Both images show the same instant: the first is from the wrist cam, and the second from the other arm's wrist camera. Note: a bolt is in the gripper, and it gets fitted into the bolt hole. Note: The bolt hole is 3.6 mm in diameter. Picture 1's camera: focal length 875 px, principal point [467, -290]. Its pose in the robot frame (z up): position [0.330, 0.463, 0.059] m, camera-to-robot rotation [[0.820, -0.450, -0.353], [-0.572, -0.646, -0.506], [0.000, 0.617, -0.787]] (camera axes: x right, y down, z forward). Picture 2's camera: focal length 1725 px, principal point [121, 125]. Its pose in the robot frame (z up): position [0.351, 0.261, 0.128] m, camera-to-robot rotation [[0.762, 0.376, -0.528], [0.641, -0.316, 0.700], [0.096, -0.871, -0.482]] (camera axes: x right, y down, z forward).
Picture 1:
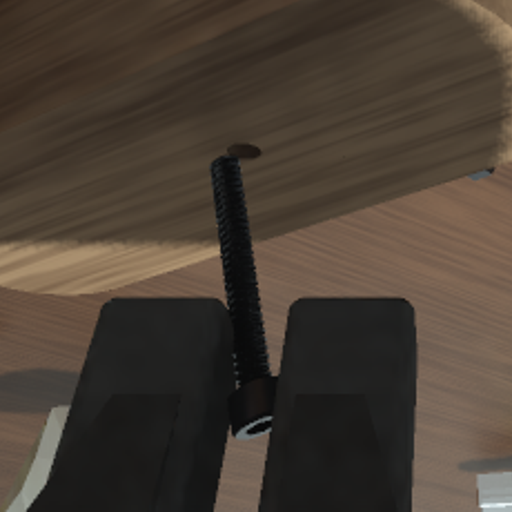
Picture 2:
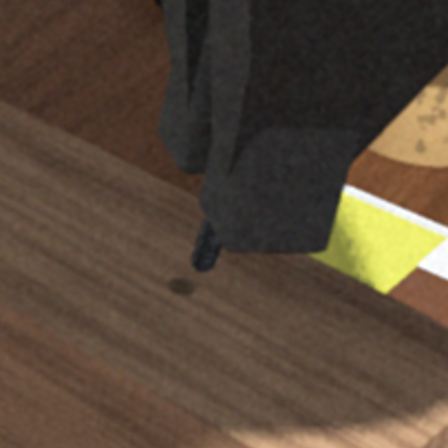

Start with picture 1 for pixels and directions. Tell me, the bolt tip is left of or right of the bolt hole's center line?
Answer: Left

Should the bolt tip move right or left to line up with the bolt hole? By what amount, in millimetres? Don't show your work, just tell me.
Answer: 1.7 mm right

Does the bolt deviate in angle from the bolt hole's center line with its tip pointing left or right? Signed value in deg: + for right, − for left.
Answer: -19

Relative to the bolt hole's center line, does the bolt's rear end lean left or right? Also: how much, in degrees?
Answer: 19° right

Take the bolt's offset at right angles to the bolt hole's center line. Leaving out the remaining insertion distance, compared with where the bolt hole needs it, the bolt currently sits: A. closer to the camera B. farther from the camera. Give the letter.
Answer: A

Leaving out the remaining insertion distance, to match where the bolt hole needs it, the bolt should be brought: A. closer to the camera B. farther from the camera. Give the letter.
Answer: B
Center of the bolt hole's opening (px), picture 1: [244, 151]
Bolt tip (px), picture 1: [224, 161]
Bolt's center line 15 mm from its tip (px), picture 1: [247, 327]
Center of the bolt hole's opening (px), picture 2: [181, 286]
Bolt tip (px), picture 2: [202, 263]
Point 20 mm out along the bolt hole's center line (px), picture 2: [202, 137]
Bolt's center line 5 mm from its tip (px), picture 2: [211, 237]
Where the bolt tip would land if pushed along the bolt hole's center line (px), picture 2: [200, 279]
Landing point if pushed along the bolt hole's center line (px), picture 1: [229, 139]
